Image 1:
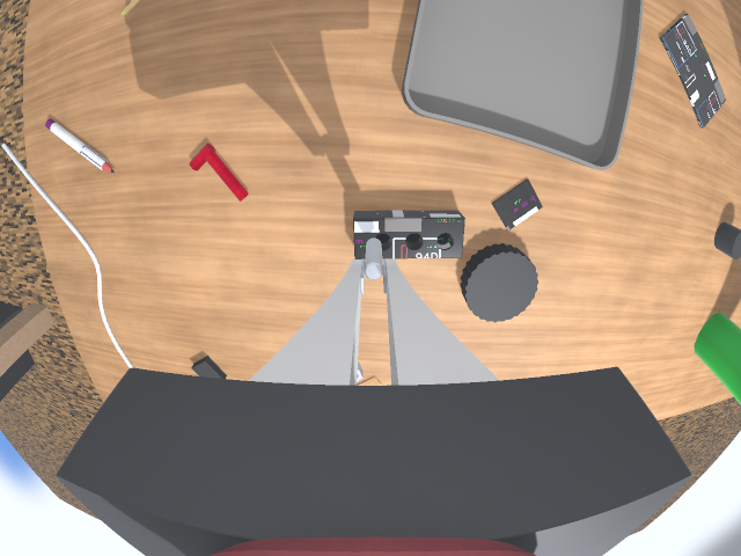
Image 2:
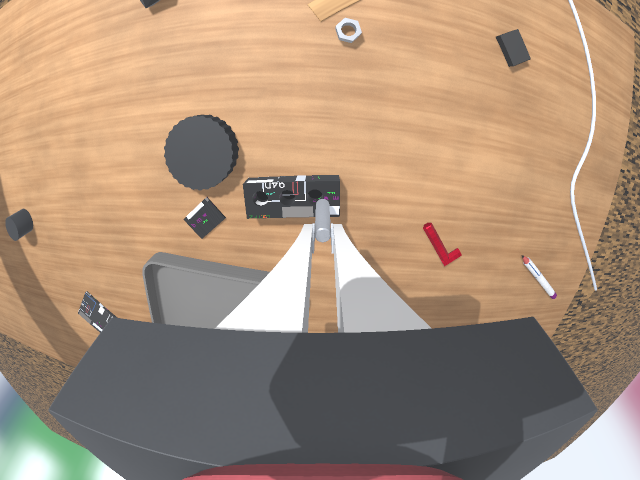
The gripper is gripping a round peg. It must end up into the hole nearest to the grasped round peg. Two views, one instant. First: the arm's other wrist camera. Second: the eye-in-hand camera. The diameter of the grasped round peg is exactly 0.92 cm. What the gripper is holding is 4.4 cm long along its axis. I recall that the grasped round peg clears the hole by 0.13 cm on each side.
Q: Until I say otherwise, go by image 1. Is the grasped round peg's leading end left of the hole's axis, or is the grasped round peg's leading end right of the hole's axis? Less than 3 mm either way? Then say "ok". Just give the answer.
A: Left

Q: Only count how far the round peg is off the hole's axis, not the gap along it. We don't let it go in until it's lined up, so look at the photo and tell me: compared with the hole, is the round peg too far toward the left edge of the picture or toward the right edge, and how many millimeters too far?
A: Toward the left edge, 5 mm

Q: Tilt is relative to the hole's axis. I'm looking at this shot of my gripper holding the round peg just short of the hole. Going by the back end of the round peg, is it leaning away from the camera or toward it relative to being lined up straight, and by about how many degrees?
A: Toward the camera, 4°

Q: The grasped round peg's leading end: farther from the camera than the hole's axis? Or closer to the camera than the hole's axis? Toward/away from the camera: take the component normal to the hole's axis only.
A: Closer

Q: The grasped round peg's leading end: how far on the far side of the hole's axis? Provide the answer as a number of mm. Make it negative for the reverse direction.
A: -2
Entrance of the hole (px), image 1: (382, 242)
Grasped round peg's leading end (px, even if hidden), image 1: (373, 244)
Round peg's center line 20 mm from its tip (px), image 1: (373, 255)
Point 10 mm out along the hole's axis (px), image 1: (383, 247)
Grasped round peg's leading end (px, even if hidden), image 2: (322, 204)
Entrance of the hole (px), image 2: (314, 197)
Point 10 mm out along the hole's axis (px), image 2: (314, 201)
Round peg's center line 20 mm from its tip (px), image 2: (322, 217)
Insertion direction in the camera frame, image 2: [0.01, -0.44, 0.90]
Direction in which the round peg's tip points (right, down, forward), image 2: [0.00, -0.50, 0.87]
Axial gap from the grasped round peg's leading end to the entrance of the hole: 10 mm
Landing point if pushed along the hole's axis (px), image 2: (322, 199)
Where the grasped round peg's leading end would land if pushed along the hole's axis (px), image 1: (373, 239)

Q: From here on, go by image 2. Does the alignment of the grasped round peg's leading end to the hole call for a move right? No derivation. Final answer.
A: No

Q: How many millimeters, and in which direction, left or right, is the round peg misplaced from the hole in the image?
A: 6 mm, right
